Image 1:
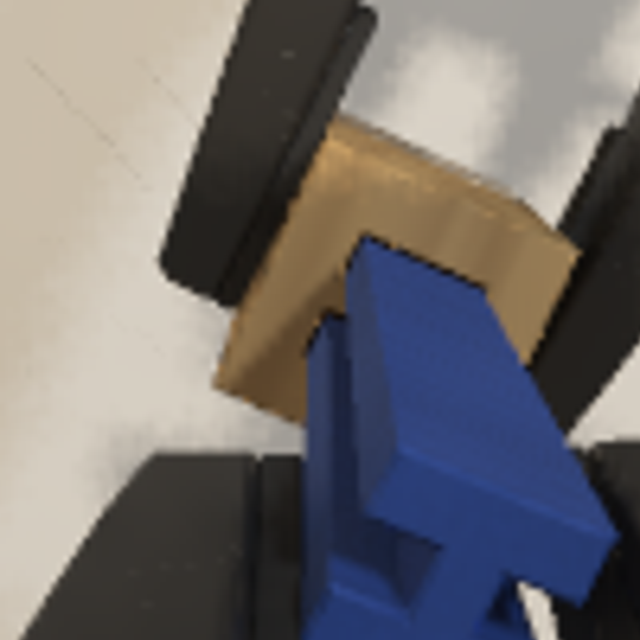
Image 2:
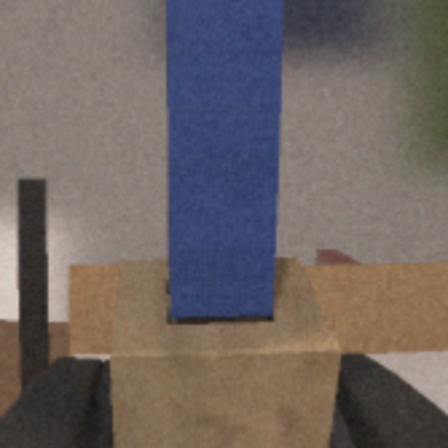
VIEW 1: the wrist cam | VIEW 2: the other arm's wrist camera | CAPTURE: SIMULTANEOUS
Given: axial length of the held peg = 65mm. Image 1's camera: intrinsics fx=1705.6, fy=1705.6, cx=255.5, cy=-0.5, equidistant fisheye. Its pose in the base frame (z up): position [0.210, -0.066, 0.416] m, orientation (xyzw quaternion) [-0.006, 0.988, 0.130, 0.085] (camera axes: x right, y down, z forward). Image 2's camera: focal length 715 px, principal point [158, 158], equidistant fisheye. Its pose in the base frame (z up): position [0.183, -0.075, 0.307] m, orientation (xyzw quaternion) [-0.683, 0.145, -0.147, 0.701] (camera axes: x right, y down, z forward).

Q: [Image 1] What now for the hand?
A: It's lined up and straight, so guide it straight in.
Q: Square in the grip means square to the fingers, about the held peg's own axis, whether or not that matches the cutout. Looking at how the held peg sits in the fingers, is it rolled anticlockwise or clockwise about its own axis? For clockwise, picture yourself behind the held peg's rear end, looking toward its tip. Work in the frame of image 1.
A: Clockwise
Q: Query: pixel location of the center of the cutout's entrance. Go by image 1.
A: [395, 322]
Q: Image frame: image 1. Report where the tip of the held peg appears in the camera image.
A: [395, 323]
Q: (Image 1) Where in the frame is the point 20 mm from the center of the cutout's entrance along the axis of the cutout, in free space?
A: [407, 373]
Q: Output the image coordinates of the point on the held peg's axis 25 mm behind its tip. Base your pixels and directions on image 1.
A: [411, 393]
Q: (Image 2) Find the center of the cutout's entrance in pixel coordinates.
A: [217, 298]
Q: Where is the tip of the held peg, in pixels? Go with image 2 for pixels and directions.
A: [217, 296]
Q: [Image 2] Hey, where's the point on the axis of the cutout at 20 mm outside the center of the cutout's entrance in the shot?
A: [221, 117]
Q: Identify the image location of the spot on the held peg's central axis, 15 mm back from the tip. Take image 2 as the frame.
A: [219, 163]
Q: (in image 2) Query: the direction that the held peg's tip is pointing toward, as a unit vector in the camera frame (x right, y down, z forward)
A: [0.01, 0.96, 0.27]
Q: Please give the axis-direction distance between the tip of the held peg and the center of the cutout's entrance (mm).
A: 0
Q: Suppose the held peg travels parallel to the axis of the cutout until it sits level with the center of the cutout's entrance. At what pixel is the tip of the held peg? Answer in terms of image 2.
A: [217, 298]
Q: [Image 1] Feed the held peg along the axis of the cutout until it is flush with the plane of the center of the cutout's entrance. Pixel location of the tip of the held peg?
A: [395, 322]
